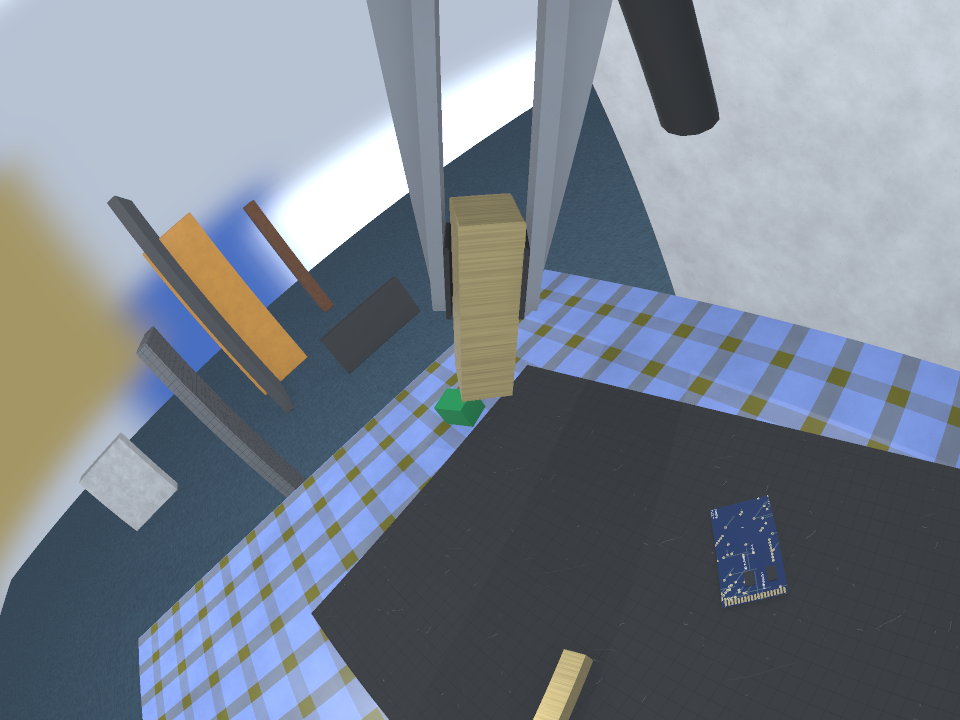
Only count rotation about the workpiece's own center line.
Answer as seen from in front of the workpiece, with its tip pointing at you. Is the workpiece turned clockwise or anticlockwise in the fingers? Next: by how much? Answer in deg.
Clockwise, 9 degrees
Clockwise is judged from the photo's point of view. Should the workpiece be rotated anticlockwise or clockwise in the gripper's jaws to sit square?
Clockwise
